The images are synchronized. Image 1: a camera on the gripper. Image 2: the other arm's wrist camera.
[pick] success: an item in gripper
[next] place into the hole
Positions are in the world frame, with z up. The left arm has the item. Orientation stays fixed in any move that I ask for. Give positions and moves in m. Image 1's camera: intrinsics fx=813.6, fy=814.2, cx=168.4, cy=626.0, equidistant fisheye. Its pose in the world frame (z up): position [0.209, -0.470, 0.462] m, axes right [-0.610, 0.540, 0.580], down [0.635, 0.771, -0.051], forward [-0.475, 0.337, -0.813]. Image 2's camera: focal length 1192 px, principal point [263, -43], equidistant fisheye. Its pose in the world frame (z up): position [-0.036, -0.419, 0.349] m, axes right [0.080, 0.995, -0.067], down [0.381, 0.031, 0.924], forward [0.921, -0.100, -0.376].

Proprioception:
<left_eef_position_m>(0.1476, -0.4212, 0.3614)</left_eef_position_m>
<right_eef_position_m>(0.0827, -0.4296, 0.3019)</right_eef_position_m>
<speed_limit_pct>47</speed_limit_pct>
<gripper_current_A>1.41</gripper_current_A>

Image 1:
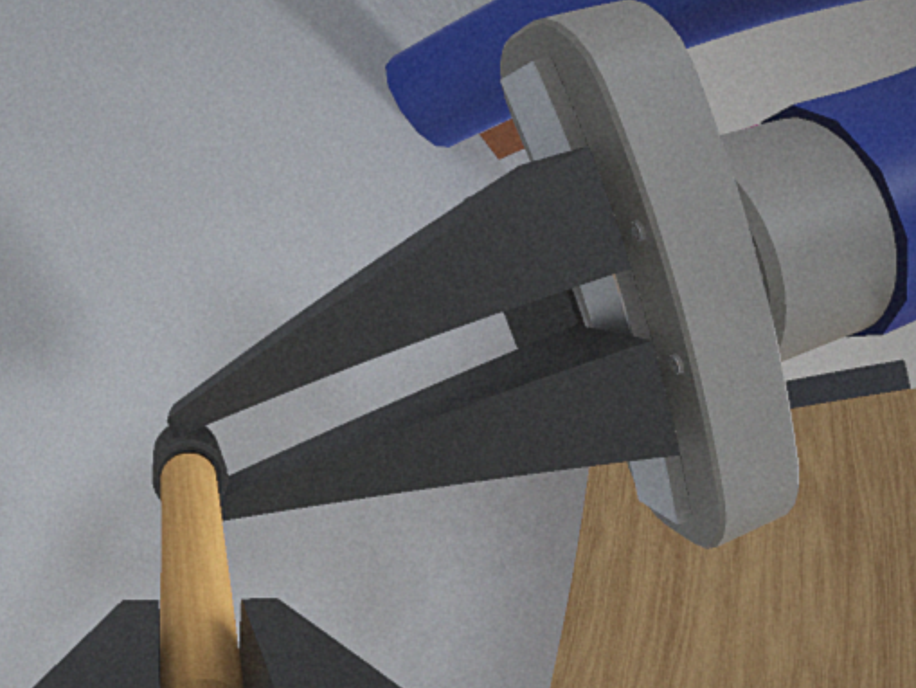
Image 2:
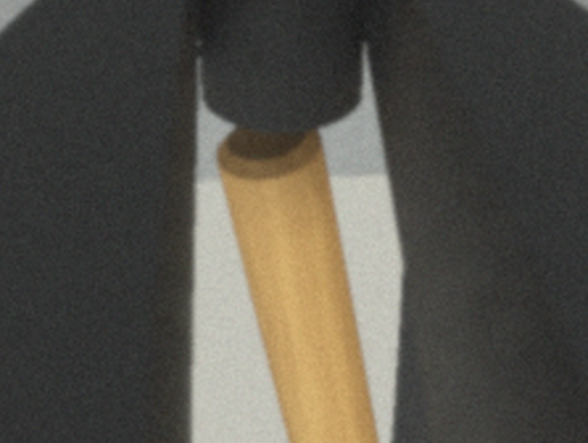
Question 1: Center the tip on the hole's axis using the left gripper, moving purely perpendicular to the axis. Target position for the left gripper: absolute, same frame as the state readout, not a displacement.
(0.1479, -0.4194, 0.3611)
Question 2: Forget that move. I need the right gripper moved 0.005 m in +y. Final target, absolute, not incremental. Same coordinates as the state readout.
(0.0827, -0.4246, 0.3019)
